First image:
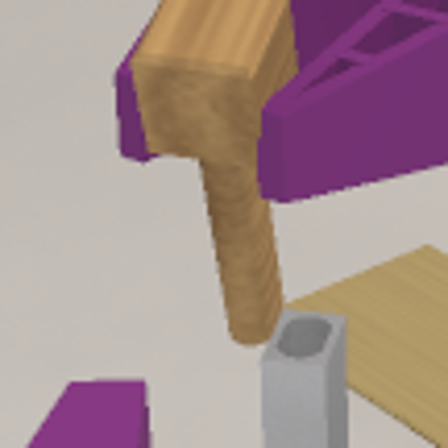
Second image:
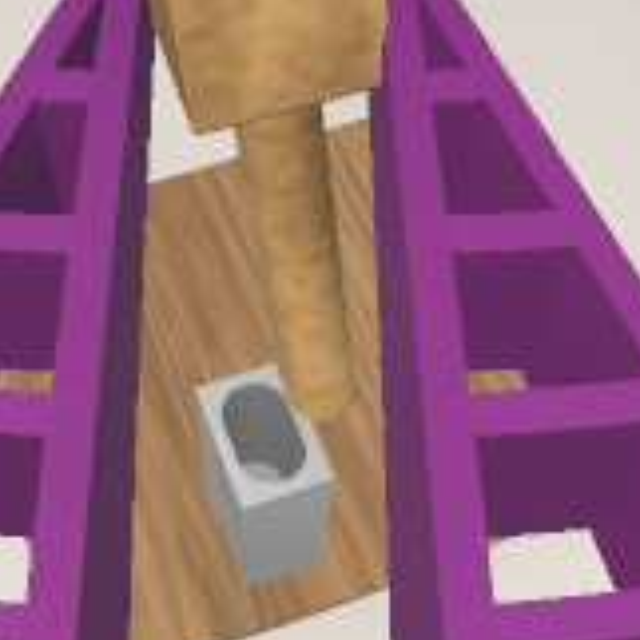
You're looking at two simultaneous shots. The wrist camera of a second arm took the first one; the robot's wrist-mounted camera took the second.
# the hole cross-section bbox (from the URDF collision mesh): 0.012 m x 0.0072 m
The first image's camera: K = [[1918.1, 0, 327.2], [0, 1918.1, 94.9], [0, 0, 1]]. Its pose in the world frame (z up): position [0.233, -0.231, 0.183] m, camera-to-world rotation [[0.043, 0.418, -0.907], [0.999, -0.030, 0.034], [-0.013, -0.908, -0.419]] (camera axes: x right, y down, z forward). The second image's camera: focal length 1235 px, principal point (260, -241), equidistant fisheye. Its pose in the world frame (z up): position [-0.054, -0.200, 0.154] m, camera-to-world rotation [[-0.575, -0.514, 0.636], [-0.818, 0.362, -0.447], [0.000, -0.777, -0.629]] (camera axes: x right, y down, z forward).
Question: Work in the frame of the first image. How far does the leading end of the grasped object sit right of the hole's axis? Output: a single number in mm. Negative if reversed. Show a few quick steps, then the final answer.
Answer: Tip at (256, 315), hole at (304, 336)
Gap along the axis ≈ 4.4 mm
Pushed straight in, it lands at (257, 340)
Its miss has a component of 46.7 px left
Scale that way ≈ 6.59 px/mm
Offset = 46.7 / 6.59 = 7.1 mm
Answer: -7.1

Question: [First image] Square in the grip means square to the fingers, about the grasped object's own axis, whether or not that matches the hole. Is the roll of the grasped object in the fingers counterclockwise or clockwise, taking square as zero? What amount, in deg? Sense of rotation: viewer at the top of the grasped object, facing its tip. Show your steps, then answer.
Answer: Across its tip, its midline runs from (234, 312) to (278, 319)
Square in the fingers, that would run from (237, 307) to (276, 324)
So it's rolled about 15° counterclockwise
Answer: counterclockwise, 15 degrees

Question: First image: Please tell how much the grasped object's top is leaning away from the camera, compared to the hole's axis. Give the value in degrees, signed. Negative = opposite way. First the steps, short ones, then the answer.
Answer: If it were straight, the grasped object would be seen about 59° from end-on
It's seen about 40° from end-on
Its top leans 59 - 40 = 19° closer to the camera, so its tip points farther from the camera
Answer: -19

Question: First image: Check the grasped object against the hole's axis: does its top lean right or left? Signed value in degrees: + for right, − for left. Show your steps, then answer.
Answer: Tip at (256, 315)
50 mm back along its center line: (218, 75)
If it were straight, that would be at (246, 8)
The difference has a component of 27.8 px left
At about 7.35 px/mm, that's 27.8 / 7.35 = 3.8 mm
Its top leans asin(3.8 / 50) = 4° that way, so its tip points right
Answer: -4
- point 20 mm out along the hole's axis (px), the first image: (301, 221)
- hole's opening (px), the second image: (263, 432)
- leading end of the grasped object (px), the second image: (316, 378)
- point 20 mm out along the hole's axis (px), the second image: (263, 361)
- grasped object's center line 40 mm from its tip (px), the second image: (270, 74)
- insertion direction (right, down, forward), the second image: [0.00, 0.78, 0.63]
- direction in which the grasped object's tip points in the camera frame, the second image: [0.12, 0.93, 0.35]
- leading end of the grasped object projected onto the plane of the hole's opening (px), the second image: (314, 393)

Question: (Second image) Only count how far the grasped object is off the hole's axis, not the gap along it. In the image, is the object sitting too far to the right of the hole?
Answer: Yes

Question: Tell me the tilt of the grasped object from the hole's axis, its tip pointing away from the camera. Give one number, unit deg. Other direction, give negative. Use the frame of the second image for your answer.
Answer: -18

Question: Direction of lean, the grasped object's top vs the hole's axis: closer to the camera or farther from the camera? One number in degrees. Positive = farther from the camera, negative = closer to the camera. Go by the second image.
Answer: +18

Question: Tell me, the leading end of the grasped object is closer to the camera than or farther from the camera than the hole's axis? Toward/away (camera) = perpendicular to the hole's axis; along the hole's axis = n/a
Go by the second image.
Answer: farther

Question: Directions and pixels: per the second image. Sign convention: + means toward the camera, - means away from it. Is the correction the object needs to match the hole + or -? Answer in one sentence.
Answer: The correction is +.
